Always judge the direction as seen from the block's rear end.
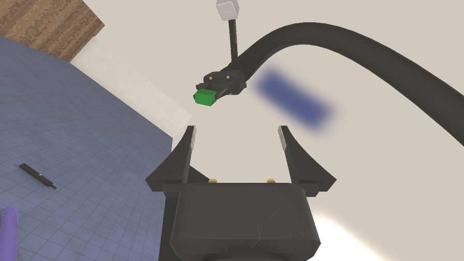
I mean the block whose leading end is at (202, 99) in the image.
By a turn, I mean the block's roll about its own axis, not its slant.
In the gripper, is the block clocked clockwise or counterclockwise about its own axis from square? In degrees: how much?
12 deg counterclockwise

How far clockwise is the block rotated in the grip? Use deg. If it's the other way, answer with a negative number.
-12
